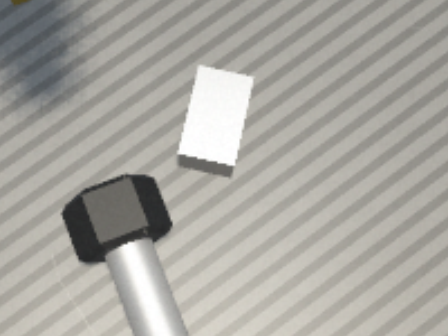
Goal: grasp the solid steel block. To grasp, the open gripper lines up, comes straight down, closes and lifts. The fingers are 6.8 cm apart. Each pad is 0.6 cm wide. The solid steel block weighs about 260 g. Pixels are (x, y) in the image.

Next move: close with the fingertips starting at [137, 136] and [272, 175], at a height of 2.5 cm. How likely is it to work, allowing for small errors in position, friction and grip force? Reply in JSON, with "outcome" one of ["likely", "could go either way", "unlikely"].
{"outcome": "could go either way"}
